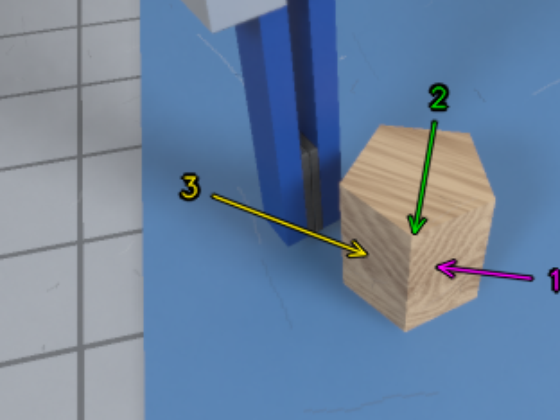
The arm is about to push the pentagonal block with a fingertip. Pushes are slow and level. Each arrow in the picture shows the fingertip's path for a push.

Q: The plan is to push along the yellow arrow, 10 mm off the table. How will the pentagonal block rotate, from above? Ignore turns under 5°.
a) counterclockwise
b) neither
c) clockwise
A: a
